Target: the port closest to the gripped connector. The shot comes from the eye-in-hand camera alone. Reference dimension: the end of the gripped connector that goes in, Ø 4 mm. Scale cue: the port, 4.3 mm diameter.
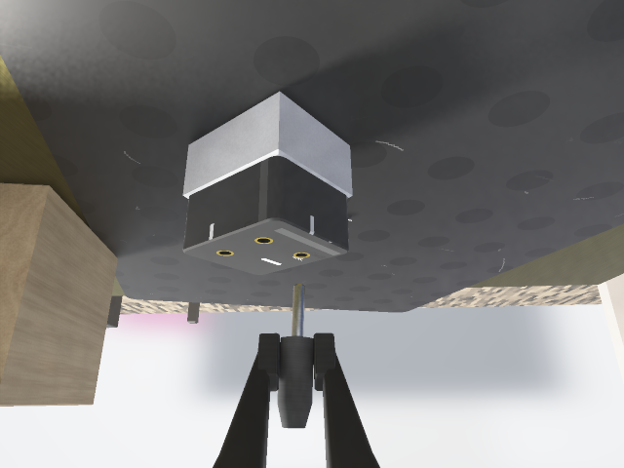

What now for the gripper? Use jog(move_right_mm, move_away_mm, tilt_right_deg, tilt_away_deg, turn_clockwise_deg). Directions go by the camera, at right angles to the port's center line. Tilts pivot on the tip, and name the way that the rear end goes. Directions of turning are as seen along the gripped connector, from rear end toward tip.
jog(0.8, 2.1, 2, -1, 0)
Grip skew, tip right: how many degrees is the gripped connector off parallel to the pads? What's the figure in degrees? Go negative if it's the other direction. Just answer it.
+2
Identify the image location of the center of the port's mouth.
(301, 255)
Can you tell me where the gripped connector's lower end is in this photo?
(299, 284)
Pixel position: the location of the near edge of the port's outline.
(301, 253)
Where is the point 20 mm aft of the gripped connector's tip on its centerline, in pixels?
(297, 344)
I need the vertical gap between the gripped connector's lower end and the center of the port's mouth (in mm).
11.4 mm
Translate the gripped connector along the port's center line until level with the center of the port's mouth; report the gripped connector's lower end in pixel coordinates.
(299, 253)
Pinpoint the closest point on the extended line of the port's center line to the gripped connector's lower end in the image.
(301, 286)
